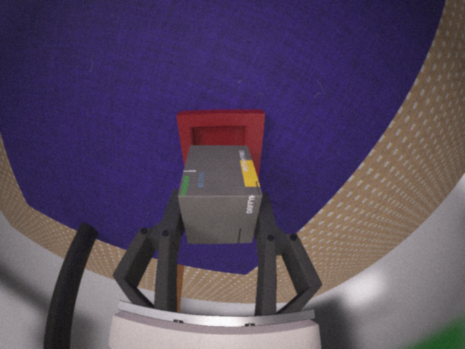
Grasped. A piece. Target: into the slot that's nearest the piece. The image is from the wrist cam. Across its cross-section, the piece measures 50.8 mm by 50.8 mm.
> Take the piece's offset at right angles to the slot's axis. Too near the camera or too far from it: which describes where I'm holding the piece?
Too far from it.

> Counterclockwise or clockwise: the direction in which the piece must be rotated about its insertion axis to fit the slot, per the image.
counterclockwise

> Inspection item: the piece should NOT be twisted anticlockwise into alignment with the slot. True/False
False

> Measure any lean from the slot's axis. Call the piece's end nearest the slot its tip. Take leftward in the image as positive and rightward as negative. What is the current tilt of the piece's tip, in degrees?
2°

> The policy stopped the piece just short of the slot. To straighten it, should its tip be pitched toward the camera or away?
Its tip should be pitched toward the camera.

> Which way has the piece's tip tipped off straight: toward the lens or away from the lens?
Away from the lens, by 3°.

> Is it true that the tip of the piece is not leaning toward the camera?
Yes
